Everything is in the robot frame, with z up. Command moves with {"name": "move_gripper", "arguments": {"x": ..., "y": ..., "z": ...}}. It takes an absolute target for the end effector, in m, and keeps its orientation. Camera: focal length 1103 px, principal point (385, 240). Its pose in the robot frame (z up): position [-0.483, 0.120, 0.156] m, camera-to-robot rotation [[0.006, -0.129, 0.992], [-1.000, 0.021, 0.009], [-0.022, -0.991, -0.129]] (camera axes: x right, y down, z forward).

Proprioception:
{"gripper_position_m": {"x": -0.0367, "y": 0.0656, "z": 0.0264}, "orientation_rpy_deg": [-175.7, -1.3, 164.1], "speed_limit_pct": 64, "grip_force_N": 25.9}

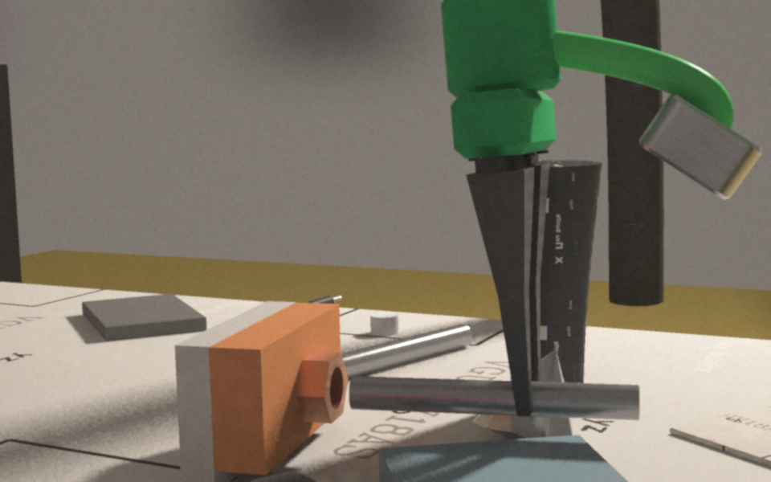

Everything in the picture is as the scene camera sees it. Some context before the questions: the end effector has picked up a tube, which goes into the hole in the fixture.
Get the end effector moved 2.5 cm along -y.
{"name": "move_gripper", "arguments": {"x": -0.0367, "y": 0.0406, "z": 0.0264}}
